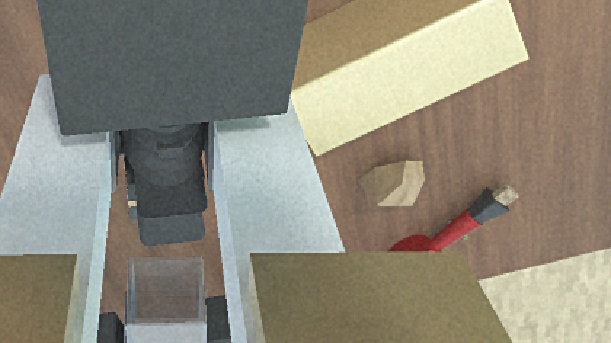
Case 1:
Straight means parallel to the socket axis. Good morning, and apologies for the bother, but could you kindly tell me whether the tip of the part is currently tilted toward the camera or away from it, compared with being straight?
Away

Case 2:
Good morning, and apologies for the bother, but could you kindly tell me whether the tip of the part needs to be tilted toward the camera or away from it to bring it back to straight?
Toward

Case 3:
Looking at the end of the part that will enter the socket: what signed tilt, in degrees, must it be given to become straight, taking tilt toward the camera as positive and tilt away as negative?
10.8°

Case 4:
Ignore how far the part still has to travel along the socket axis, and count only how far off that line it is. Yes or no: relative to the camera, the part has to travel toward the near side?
Yes

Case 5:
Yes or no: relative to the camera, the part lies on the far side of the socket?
Yes

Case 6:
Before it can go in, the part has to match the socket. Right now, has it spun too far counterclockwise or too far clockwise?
counterclockwise

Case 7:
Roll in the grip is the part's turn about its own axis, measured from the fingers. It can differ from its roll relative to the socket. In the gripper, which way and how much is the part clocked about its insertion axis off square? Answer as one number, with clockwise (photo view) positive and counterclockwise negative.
-6.3°
